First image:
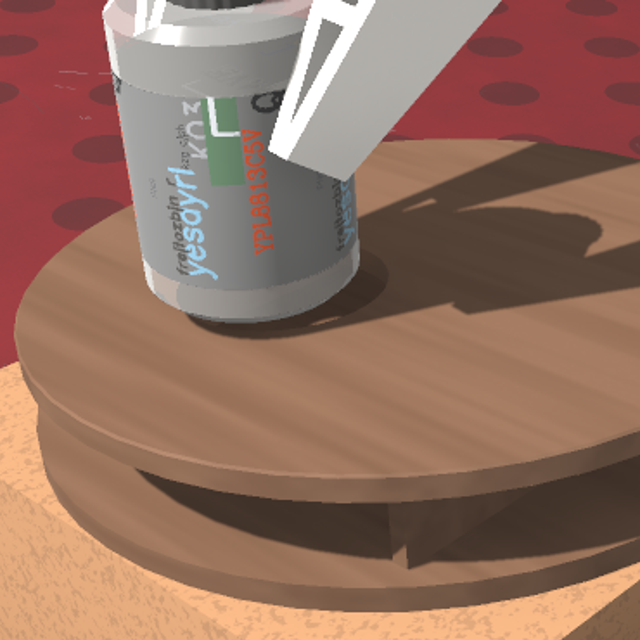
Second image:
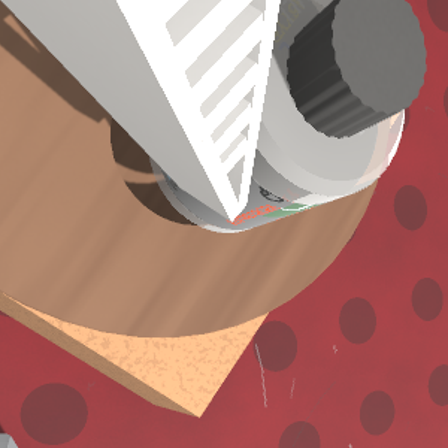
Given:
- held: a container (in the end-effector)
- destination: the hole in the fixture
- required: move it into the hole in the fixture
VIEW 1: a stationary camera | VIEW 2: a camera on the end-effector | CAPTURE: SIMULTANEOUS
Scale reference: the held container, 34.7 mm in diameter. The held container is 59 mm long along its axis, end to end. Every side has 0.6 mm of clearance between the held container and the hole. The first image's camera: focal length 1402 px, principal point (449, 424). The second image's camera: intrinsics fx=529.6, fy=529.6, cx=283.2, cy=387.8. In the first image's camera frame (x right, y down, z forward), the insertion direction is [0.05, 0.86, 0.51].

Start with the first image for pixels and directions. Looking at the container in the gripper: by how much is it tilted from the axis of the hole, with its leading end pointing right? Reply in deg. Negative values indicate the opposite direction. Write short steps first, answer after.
Leading end at (254, 274)
30 mm back along its center line: (234, 100)
If it were straight, that would be at (230, 95)
The difference has a component of 4.0 px right
At about 6.62 px/mm, that's 4.0 / 6.62 = 0.6 mm
Its tail end leans asin(0.6 / 30) = 1° that way, so its leading end points left
Final answer: -1
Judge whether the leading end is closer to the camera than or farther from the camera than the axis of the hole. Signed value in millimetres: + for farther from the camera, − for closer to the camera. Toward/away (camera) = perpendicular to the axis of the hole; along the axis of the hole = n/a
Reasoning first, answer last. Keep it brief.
The first image: leading end at (254, 274), hole at (283, 282)
The second image: leading end at (218, 158), hole at (188, 147)
Let g be the gap along the axis, d the offset away from the first image's camera, and s the offset to the right in the first image
s ≈ -4.5 mm
In the first image it looks 1.9 mm out along the axis: 0.91 g + 0.41 d = 1.9
In the second image it looks 3.7 mm out along the axis: 0.36 g - 0.84 d + 0.41 s = 3.7
Solving: g = 4.2 mm, d = -4.8 mm
Final answer: -4.8
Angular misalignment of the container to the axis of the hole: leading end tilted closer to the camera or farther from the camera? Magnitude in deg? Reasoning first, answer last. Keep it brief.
If it were straight, the container would be seen about 66° from end-on
It's seen about 61° from end-on
Its tail end leans 66 - 61 = 5° closer to the camera, so its leading end points farther from the camera
Final answer: Farther, 5°
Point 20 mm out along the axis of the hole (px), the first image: (269, 169)
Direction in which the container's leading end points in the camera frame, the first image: [0.02, 0.81, 0.58]
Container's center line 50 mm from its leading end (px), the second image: (344, 73)
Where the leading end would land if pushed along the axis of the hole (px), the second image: (212, 162)
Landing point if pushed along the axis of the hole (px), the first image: (257, 297)
